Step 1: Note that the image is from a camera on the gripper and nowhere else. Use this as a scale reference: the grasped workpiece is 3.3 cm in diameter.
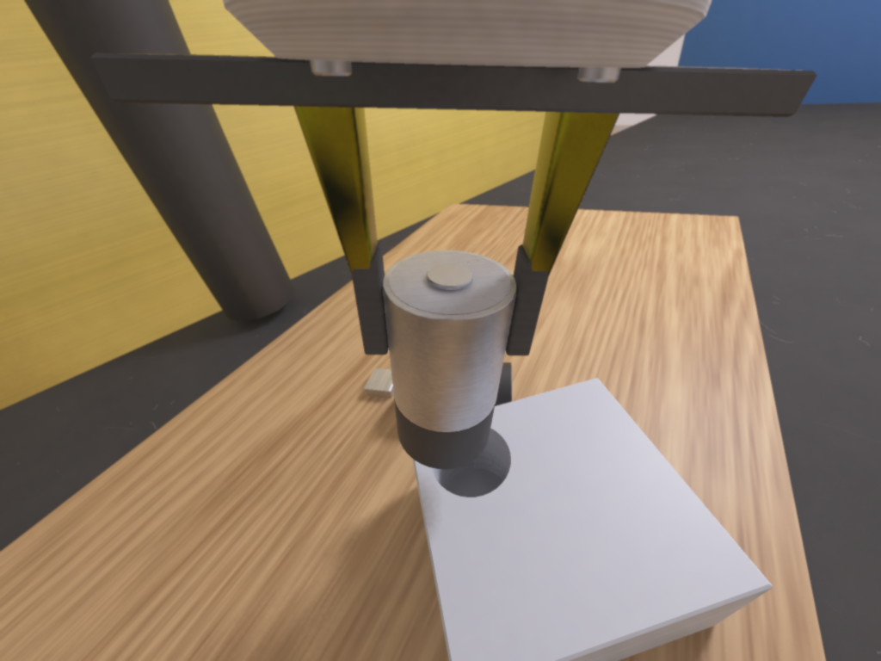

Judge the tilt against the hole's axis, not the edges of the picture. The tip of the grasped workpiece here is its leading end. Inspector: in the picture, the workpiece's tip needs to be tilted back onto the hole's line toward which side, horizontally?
Right
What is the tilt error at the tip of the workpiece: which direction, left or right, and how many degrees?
Left, 9°
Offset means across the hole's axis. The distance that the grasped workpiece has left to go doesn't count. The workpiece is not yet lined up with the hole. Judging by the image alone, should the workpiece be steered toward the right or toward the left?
Toward the right
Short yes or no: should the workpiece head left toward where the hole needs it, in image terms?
No
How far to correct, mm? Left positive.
-8 mm
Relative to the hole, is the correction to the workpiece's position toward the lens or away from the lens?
Away from the lens
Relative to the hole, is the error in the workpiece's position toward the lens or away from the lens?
Toward the lens
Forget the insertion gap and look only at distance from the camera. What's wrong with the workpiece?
Too close to the camera.
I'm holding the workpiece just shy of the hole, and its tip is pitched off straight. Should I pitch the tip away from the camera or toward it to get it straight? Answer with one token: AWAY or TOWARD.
TOWARD
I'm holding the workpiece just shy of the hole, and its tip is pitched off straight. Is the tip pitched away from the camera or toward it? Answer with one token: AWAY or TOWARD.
AWAY
